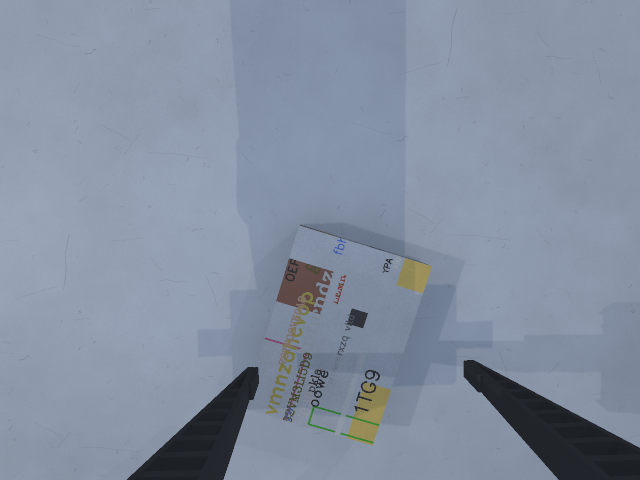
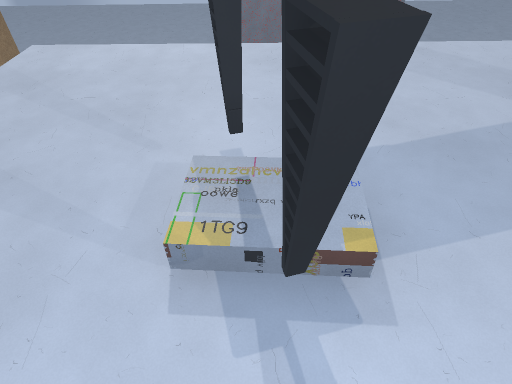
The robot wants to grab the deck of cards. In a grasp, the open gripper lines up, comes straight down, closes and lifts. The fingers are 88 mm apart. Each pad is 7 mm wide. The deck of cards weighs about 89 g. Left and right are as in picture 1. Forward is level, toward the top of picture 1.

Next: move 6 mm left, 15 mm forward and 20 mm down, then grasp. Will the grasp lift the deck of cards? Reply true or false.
true
